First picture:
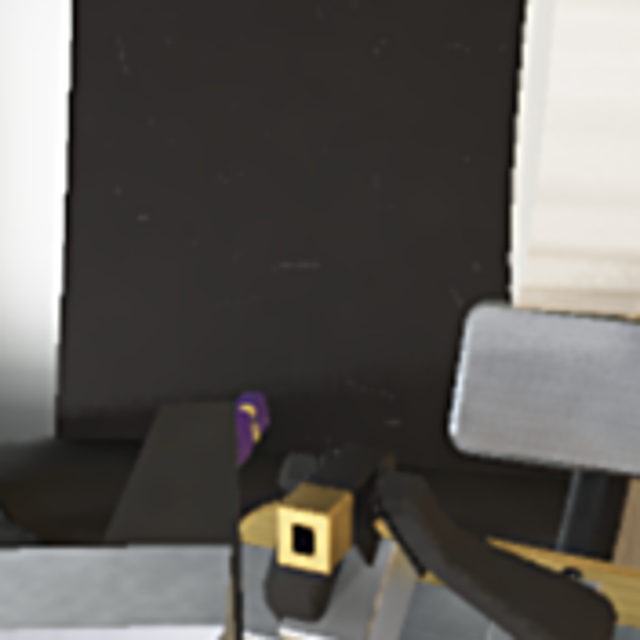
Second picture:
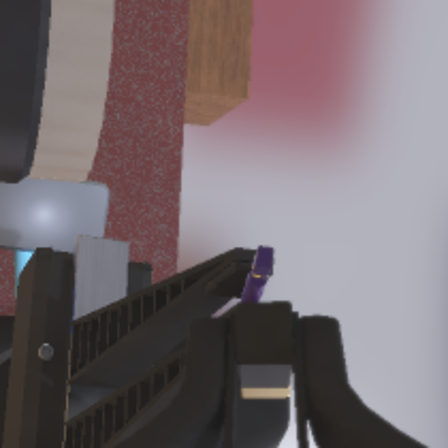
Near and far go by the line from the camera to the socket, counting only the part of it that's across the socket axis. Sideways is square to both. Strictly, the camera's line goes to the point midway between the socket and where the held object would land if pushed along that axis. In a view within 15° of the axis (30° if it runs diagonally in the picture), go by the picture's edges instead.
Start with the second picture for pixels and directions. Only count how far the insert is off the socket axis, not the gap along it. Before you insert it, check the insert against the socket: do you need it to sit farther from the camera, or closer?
Closer
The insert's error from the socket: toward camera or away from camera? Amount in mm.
Away from camera, 25 mm.
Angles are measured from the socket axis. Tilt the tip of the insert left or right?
Left
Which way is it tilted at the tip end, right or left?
right
